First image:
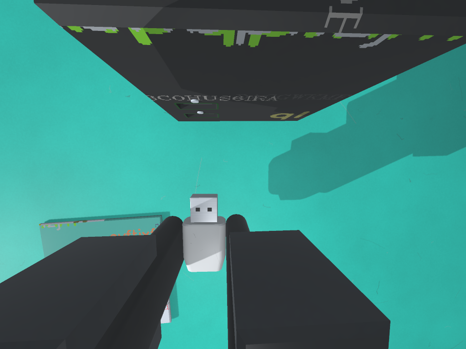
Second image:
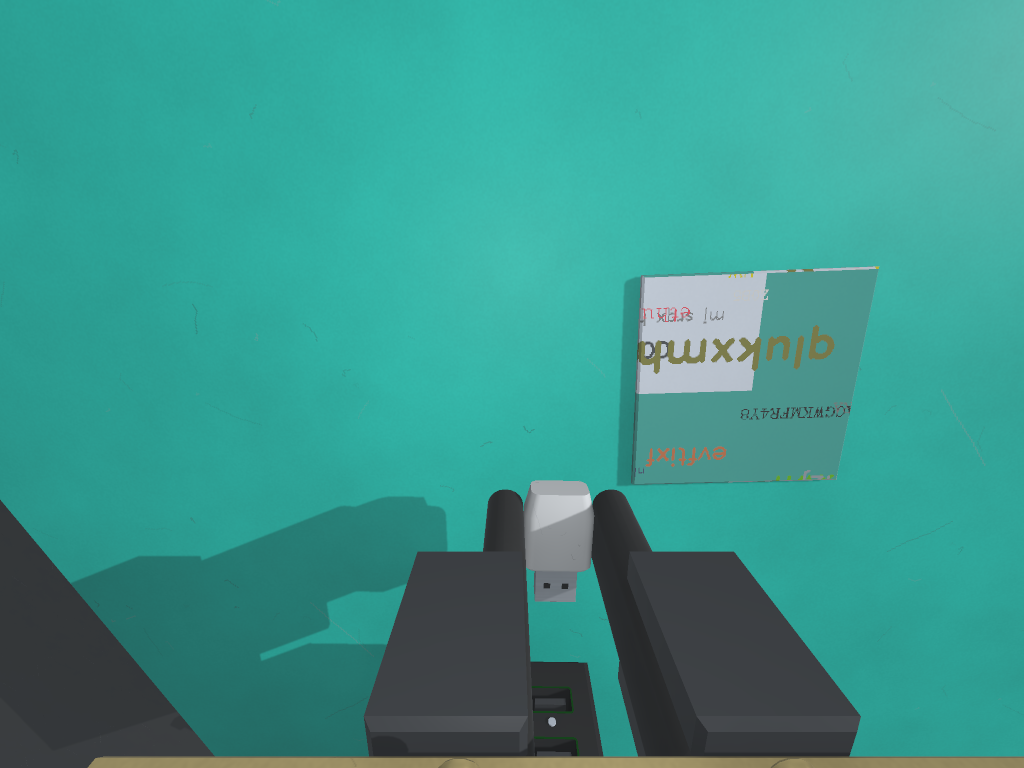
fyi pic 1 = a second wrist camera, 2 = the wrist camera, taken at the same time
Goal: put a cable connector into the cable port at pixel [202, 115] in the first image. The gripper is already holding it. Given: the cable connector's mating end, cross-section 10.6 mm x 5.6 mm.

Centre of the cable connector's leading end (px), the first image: (204, 195)
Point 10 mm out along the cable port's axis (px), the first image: (203, 143)
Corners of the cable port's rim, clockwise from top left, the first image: (184, 113), (217, 113), (217, 117), (187, 117)
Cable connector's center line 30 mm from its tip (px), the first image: (205, 263)
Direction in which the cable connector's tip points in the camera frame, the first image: [0.01, -0.99, -0.15]
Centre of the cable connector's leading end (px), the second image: (554, 594)
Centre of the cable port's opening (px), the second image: (550, 699)
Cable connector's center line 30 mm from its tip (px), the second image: (559, 492)
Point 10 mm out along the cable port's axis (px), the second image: (551, 671)
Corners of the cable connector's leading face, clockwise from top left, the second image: (533, 587), (572, 587), (575, 602), (534, 602)
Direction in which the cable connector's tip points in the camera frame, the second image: [-0.02, 0.97, 0.23]
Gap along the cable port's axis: 30.5 mm
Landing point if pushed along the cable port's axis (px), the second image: (551, 681)
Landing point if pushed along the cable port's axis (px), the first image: (202, 118)
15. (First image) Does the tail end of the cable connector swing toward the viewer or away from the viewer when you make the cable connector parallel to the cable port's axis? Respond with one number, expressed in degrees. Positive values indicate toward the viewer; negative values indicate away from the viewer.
+3
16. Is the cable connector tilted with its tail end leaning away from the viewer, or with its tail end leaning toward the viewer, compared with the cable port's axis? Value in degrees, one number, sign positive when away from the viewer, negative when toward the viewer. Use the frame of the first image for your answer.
+3
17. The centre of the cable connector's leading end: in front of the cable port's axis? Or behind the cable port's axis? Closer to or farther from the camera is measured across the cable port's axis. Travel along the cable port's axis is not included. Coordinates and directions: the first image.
Behind
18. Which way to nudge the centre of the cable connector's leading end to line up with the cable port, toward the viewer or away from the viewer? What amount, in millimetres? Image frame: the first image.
Toward, 5.2 mm
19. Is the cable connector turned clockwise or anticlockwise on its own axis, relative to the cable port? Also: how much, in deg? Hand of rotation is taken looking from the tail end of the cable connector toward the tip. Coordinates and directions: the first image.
Anticlockwise, 1°
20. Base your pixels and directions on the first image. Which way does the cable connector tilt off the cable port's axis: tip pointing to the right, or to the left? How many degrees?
Right, 1°
